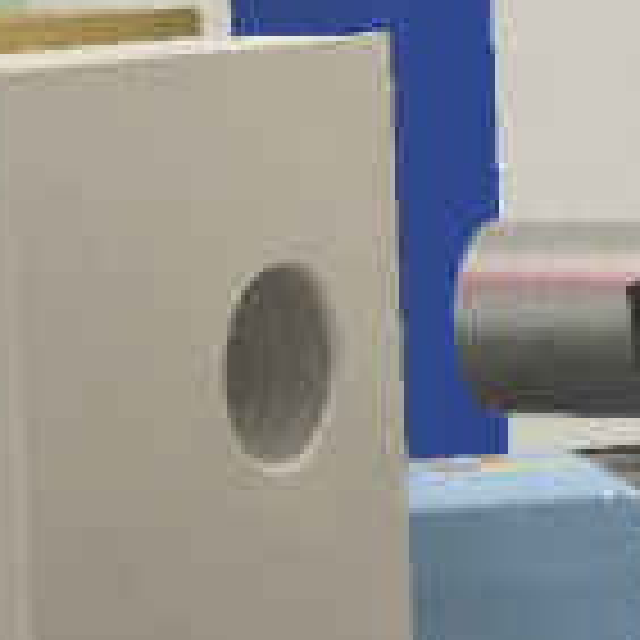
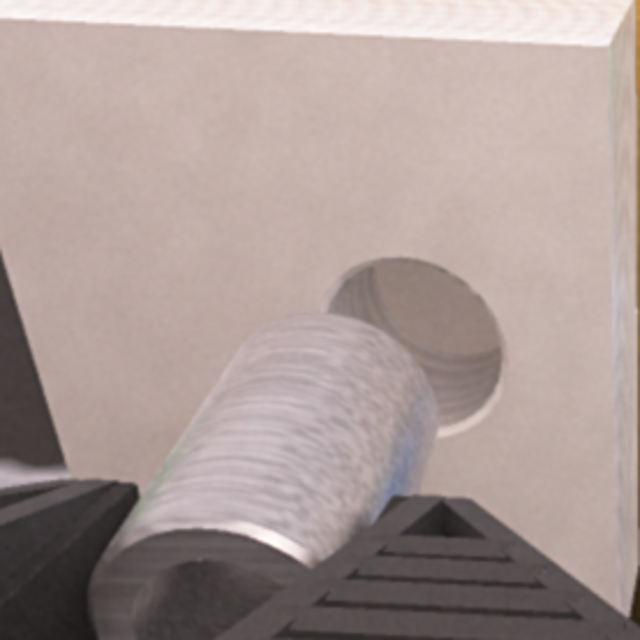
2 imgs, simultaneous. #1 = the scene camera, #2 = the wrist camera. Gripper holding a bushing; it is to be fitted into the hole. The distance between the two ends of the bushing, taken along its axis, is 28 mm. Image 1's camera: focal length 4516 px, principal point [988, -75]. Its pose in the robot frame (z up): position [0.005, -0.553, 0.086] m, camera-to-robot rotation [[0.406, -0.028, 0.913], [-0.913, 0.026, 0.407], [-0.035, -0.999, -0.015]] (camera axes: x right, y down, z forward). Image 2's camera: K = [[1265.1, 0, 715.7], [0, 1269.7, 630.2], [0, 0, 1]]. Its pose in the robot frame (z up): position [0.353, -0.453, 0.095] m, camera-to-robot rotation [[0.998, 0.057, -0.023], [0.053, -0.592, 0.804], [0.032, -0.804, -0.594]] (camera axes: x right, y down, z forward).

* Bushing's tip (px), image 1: [497, 317]
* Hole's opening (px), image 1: [284, 367]
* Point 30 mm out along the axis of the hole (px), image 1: [602, 372]
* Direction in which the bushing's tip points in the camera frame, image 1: [-0.94, 0.02, 0.34]
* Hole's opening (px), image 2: [411, 351]
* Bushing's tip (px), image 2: [334, 410]
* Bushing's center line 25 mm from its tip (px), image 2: [242, 602]
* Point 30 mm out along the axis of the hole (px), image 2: [309, 524]
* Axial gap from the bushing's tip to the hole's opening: 21 mm
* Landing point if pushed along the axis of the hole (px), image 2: [402, 305]
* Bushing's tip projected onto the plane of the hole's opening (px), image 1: [280, 314]
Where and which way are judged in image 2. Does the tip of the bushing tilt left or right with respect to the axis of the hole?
Left
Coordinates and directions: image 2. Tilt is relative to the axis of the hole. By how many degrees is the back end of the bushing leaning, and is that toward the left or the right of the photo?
4°, toward the right.
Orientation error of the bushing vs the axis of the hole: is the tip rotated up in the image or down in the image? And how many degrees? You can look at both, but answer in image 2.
Up, 1 deg
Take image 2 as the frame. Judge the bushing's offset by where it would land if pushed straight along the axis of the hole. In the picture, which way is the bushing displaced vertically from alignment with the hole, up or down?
Up
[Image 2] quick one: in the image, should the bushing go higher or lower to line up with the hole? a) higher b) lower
b
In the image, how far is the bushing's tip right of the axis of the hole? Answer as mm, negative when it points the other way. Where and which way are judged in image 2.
0
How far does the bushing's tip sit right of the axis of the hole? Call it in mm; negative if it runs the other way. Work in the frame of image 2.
0
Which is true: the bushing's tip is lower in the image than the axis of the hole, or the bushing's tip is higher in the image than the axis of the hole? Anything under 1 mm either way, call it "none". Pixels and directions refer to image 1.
Higher
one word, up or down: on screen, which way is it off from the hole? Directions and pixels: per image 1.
up
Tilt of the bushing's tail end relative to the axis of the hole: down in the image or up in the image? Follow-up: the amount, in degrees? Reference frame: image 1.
0 deg
